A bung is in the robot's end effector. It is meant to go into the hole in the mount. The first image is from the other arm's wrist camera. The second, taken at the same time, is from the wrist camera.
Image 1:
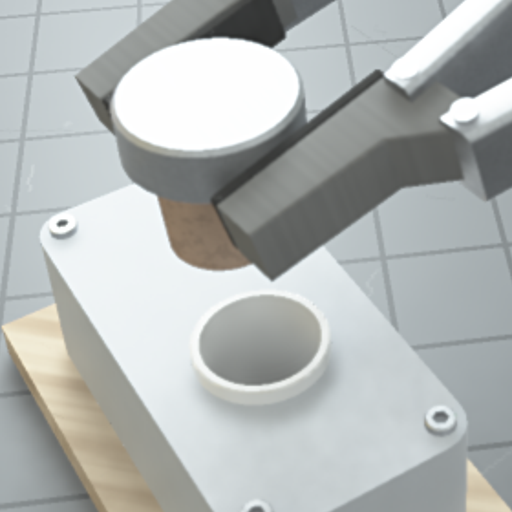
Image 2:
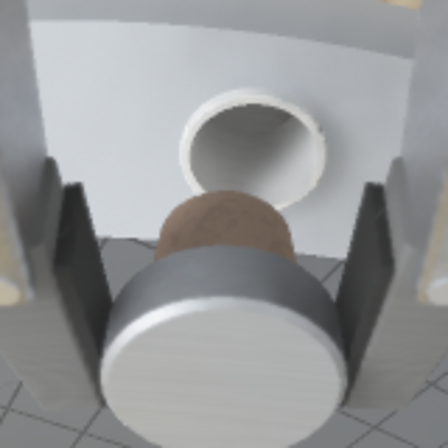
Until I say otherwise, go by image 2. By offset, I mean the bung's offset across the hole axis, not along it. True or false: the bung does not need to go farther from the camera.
True
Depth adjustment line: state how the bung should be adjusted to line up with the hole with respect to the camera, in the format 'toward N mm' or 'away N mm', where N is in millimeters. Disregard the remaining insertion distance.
toward 1.1 mm
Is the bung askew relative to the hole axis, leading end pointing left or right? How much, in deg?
0 deg
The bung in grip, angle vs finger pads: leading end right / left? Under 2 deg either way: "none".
none
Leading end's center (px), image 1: (226, 230)
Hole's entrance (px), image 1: (260, 338)
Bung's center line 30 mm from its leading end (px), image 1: (208, 100)
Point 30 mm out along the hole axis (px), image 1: (246, 222)
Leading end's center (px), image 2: (225, 243)
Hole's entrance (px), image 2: (253, 158)
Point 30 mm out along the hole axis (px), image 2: (259, 256)
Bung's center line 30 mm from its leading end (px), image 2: (223, 382)
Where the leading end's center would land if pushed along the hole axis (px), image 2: (225, 164)
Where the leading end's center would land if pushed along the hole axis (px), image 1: (239, 326)
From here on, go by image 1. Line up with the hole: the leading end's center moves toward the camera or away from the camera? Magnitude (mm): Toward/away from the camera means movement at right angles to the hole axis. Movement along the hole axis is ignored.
Toward, 3.9 mm
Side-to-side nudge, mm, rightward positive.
3.7 mm
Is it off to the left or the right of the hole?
left
